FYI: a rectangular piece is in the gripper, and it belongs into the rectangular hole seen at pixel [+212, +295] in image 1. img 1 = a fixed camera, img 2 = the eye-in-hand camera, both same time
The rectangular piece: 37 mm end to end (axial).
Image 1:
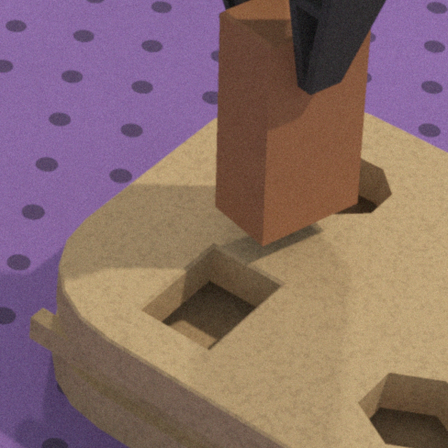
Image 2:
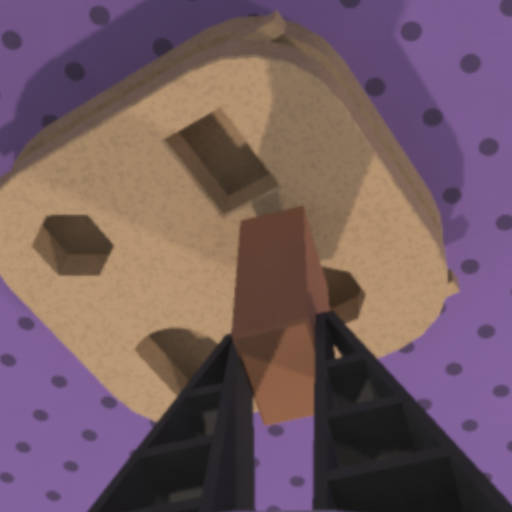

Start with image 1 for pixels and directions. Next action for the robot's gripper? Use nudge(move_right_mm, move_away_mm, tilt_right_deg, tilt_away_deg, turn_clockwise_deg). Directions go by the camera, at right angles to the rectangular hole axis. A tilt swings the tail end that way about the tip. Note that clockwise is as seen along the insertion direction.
nudge(-8.9, -18.2, 6, -2, -18)
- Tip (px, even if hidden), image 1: (285, 207)
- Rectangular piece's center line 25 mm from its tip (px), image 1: (292, 74)
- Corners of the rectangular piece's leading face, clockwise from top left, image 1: (220, 210), (307, 171), (351, 205), (263, 246)
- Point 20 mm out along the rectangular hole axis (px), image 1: (227, 194)
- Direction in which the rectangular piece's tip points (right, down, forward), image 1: [0.06, 0.78, 0.63]
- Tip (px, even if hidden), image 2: (284, 252)
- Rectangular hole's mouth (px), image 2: (221, 164)
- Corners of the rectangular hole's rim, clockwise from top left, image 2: (163, 140), (219, 108), (278, 187), (223, 216)
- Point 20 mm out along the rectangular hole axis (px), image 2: (206, 223)
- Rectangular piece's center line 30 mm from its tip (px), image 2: (285, 349)
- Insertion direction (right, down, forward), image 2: [0.06, -0.52, 0.85]
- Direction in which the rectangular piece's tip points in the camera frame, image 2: [-0.01, -0.46, 0.89]
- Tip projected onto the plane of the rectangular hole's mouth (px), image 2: (286, 240)
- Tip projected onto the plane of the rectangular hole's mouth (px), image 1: (282, 227)
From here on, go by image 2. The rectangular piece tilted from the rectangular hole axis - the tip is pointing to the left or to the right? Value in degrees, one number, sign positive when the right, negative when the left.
-3
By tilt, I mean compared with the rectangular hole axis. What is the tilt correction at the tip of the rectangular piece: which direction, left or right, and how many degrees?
Right, 3°
